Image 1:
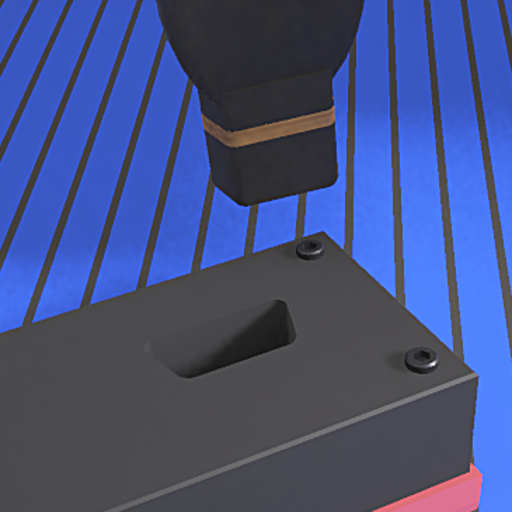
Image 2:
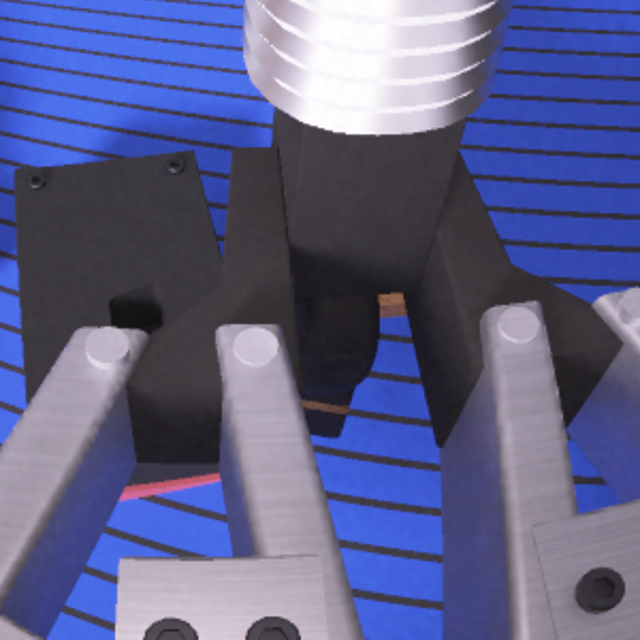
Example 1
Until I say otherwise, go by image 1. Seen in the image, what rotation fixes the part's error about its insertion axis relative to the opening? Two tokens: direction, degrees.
anticlockwise 11
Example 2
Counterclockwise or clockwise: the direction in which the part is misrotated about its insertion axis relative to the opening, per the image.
clockwise
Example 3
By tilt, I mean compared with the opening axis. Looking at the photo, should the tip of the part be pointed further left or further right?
It should be pointed further left.
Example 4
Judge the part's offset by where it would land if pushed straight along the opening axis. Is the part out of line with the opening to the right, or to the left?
right
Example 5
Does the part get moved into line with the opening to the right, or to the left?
left
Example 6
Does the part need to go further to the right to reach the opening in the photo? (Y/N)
N
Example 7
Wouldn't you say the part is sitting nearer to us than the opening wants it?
No
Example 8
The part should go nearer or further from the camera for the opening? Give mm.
Nearer, 34 mm.
